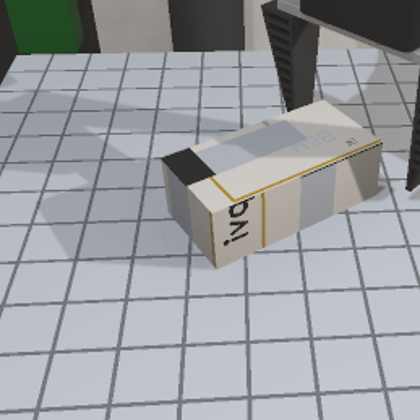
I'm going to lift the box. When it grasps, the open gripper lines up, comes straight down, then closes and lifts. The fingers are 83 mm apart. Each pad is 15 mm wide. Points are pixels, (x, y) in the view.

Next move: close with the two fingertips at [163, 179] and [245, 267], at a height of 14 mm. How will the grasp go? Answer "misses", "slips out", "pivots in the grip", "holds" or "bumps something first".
holds
